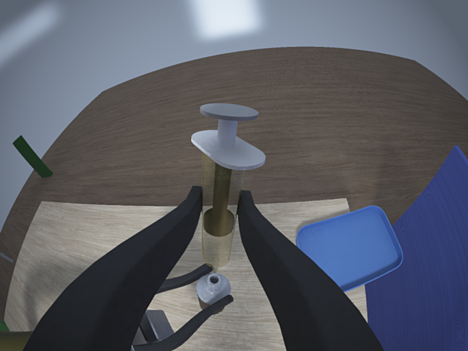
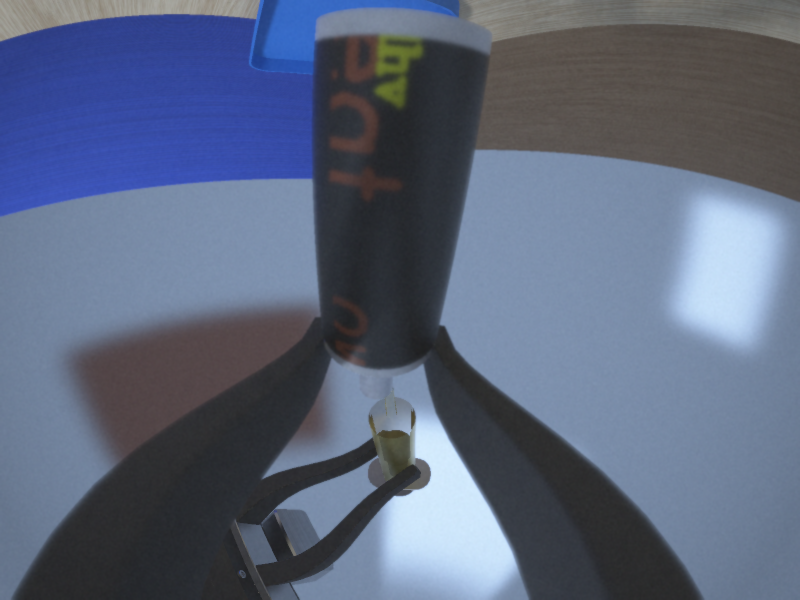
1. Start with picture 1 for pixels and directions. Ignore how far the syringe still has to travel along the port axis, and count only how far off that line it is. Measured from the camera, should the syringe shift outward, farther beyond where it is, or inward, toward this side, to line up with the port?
Inward
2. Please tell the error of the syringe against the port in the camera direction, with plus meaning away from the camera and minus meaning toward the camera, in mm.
+5.1 mm
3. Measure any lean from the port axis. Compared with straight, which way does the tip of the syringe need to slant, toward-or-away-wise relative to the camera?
Away from the camera
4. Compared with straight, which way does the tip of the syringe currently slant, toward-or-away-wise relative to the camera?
Toward the camera
